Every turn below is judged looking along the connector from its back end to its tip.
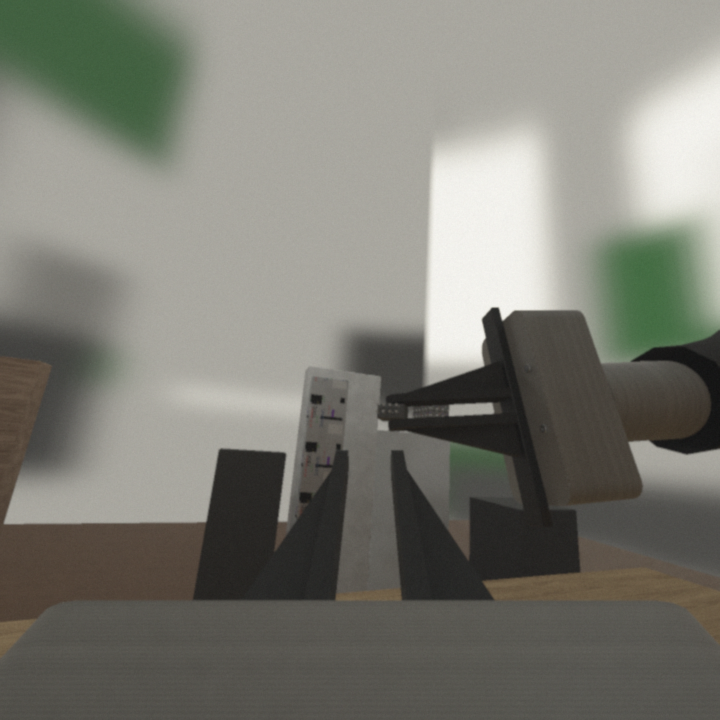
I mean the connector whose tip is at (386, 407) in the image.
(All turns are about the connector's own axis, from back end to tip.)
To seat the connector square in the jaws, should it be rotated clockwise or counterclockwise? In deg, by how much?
Clockwise, 9°
